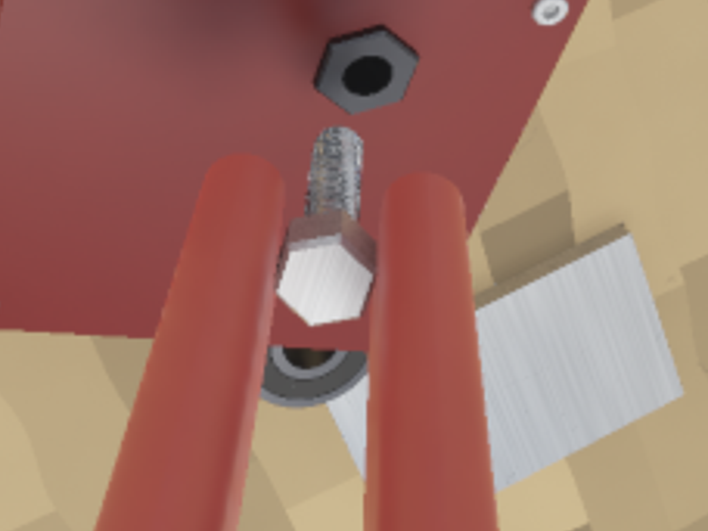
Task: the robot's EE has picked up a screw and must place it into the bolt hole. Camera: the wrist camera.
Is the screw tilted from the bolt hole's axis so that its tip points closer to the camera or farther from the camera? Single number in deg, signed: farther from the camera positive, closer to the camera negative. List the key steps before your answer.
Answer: Tip at [338, 147]
20 mm back along its center line: [328, 243]
If it were straight, that would be at [370, 282]
The difference has a component of 39.3 px closer to the camera
At about 6.5 px/mm, that's 39.3 / 6.5 = 6.0 mm
Its rear end leans asin(6.0 / 20) = 17° that way, so its tip points farther from the camera
Answer: 17

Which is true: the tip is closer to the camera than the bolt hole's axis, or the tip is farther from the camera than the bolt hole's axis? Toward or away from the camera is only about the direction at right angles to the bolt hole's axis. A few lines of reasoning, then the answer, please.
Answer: Tip at [338, 147], bolt hole at [367, 75]
Gap along the axis ≈ 9.3 mm
Pushed straight in, it lands at [325, 95]
Its miss has a component of 7.4 px farther from the camera
Scale that way ≈ 5.97 px/mm
Offset = 7.4 / 5.97 = 1.2 mm
Answer: Farther

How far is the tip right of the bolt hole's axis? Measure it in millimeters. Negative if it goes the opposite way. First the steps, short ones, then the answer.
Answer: Tip at [338, 147], bolt hole at [367, 75]
Gap along the axis ≈ 9.3 mm
Pushed straight in, it lands at [325, 95]
Its miss has a component of 45.6 px left
Scale that way ≈ 7.94 px/mm
Offset = 45.6 / 7.94 = 5.7 mm
Answer: -5.7

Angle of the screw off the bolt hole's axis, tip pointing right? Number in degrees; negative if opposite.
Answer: 9

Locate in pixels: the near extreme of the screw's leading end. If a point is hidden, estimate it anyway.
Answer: [333, 125]

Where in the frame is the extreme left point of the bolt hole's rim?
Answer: [342, 82]

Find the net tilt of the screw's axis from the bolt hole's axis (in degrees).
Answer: 20°
